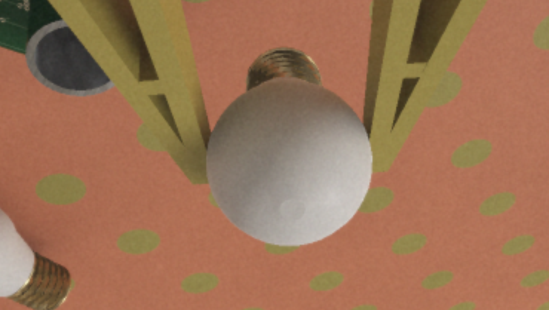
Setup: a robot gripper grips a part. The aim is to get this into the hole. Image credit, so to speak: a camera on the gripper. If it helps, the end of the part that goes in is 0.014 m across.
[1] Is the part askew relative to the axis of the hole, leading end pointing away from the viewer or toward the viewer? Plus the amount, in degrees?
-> Away, 18.1°

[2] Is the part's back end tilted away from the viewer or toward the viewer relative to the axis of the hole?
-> Toward

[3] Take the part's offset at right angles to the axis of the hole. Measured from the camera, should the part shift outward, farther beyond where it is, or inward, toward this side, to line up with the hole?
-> Inward

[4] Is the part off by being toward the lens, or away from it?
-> Away from the lens, 5.7 mm.

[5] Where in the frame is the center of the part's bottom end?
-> [283, 80]

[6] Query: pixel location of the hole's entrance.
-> [78, 59]

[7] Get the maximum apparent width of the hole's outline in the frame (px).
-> 86 px

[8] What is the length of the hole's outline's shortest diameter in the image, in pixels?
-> 64 px

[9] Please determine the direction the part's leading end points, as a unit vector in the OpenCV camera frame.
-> [-0.05, -0.54, 0.84]

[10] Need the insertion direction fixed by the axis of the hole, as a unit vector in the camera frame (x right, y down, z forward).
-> [-0.20, -0.76, 0.62]

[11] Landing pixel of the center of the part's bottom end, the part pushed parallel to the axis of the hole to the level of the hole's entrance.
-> [277, 59]

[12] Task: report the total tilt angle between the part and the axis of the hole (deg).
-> 20.1°
